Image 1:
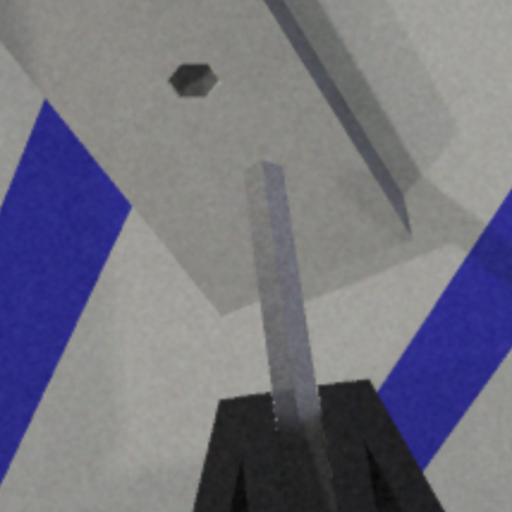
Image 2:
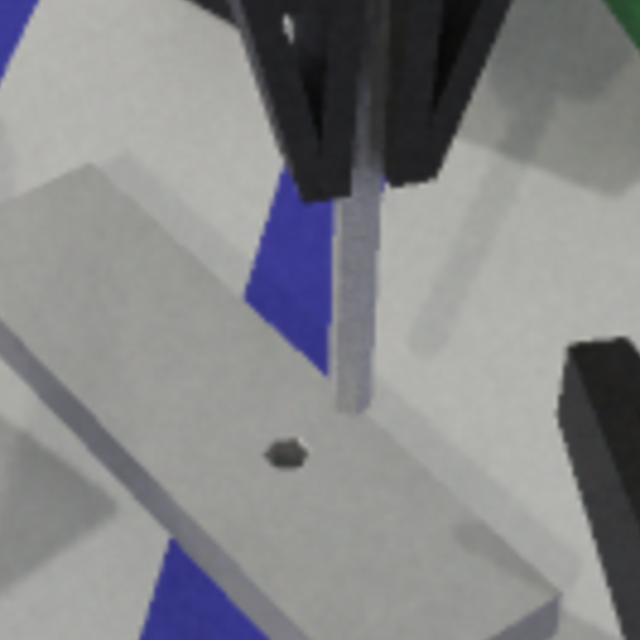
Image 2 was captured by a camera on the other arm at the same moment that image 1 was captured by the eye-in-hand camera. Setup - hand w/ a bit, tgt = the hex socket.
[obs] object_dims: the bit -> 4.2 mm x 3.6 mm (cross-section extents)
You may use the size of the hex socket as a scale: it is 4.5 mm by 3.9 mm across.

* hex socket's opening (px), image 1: (194, 81)
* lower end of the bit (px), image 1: (263, 174)
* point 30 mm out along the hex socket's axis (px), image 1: (221, 325)
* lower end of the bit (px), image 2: (350, 402)
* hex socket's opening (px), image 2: (287, 452)
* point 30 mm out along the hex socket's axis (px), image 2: (289, 222)
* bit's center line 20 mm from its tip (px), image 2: (356, 244)
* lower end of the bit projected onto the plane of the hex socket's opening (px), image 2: (347, 469)
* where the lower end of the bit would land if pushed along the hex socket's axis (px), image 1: (253, 106)
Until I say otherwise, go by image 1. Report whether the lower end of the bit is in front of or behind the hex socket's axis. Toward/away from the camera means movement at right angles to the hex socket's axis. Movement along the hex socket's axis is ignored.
behind
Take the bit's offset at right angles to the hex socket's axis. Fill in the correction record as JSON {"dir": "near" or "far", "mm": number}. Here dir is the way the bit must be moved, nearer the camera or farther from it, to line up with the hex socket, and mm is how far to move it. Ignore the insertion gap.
{"dir": "near", "mm": 3.7}
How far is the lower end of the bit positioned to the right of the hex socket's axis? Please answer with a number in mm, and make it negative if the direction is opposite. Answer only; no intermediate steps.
5.1
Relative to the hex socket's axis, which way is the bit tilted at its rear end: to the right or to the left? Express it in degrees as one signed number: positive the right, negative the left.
0
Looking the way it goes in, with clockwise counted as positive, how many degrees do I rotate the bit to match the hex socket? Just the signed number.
-21
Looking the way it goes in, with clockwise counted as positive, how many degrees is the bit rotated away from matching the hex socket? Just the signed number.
+21
